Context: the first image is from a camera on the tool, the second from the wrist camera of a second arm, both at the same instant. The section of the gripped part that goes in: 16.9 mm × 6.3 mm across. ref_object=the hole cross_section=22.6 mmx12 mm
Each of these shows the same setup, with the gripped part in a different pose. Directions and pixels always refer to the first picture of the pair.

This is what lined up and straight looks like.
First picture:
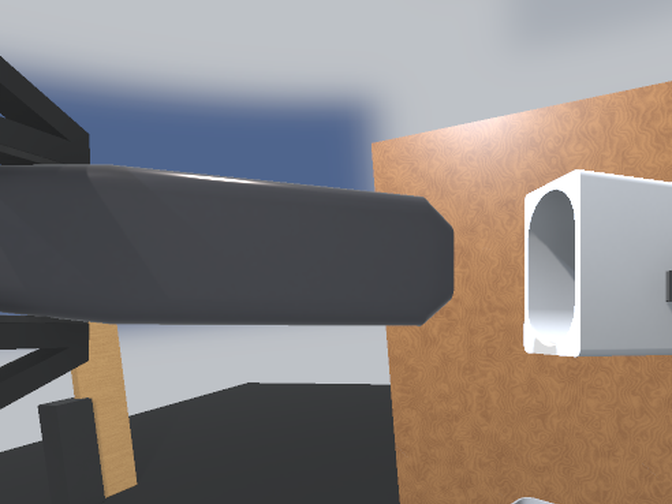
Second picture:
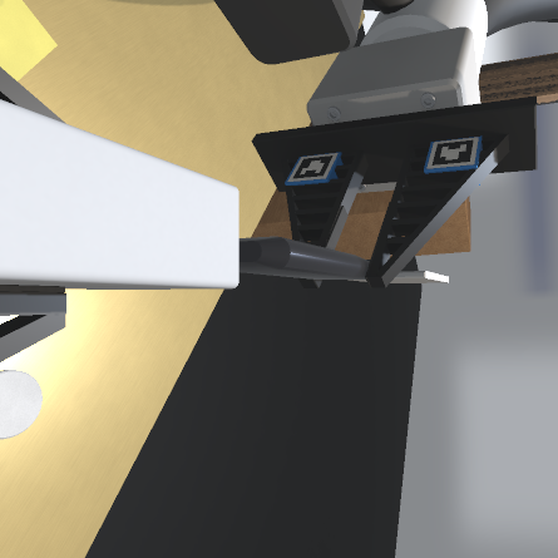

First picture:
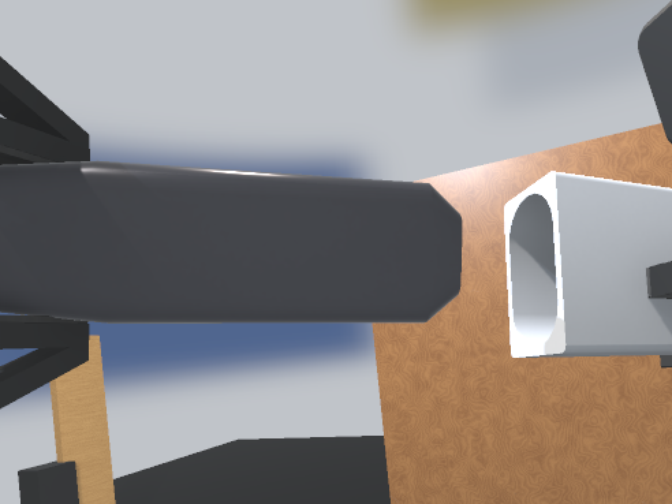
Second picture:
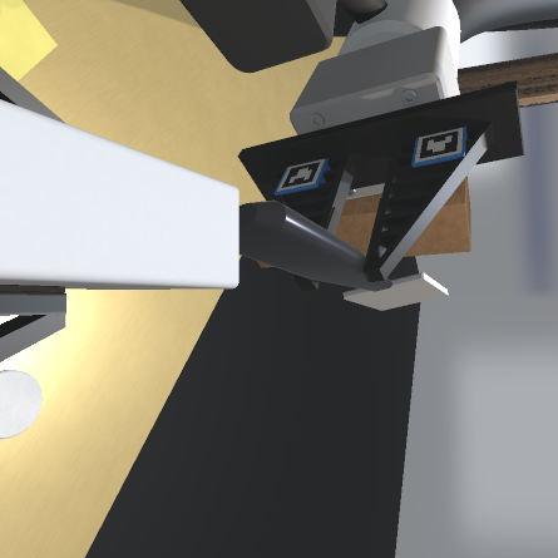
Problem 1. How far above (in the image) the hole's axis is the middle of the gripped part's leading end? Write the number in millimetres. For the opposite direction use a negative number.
1

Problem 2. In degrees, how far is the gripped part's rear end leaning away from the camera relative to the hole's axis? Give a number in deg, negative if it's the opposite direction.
7.0
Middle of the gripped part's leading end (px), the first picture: (457, 255)
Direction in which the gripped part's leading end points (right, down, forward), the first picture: [0.97, -0.01, 0.24]

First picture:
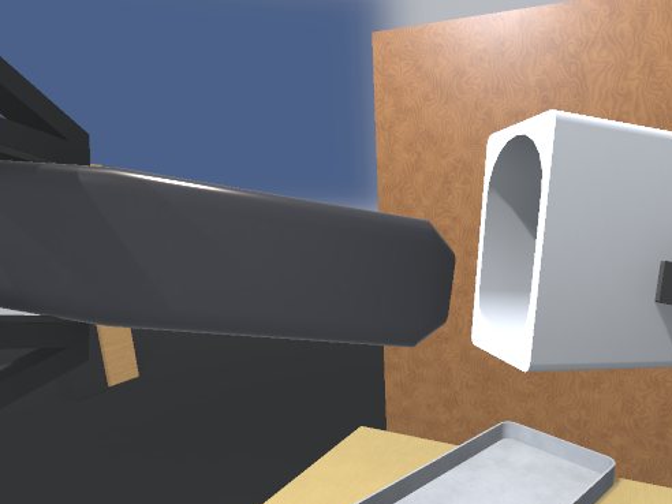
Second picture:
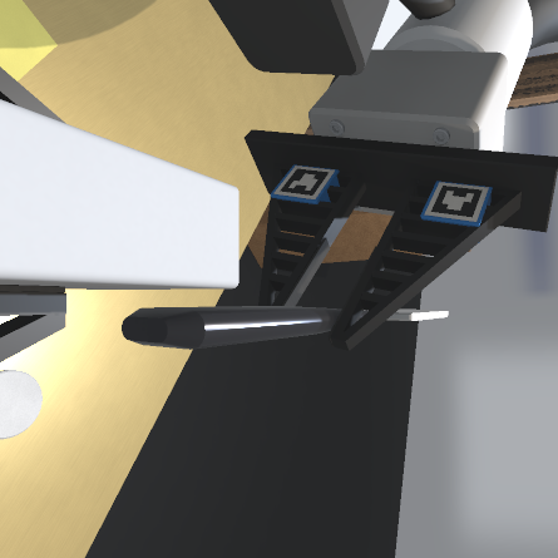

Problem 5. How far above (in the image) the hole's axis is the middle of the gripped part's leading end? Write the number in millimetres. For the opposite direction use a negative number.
-5

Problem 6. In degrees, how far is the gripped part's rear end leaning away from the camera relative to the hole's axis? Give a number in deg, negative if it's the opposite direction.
-0.2
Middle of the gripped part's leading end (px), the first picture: (446, 288)
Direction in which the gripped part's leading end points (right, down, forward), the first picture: [0.93, 0.08, 0.35]
